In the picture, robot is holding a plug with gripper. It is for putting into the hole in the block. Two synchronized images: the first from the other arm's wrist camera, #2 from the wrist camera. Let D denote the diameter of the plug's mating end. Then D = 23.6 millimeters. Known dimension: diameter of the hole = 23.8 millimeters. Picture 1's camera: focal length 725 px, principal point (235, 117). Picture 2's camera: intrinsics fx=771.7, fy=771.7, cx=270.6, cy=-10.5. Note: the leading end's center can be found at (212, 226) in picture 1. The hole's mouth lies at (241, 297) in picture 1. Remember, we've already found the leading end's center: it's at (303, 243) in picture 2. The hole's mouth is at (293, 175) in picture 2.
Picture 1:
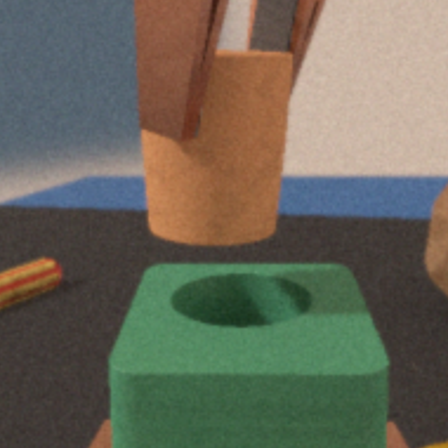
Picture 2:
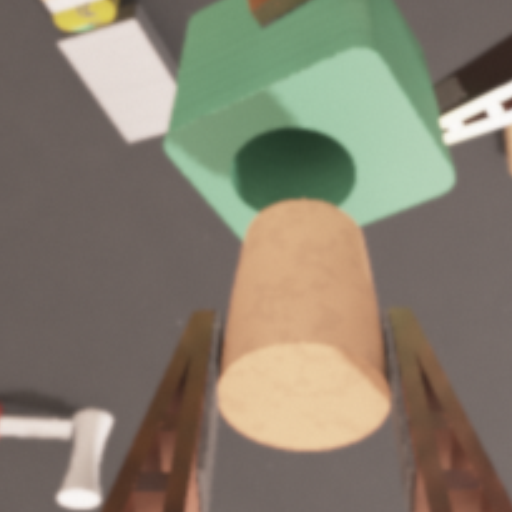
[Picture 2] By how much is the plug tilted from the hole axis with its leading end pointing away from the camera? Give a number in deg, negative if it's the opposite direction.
+1
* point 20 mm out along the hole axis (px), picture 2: (293, 262)
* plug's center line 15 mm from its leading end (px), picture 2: (303, 316)
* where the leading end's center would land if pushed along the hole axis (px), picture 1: (213, 296)

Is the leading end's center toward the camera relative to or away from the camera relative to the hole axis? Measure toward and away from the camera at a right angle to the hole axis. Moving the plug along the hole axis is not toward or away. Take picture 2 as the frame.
away

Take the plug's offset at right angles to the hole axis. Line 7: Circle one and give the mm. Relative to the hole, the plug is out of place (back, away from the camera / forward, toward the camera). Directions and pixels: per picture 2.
Back, away from the camera, 5 mm
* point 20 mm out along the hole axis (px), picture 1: (241, 181)
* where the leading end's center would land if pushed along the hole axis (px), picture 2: (302, 193)
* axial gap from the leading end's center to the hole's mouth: 12 mm
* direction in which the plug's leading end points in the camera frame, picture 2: [0.04, -0.49, 0.87]
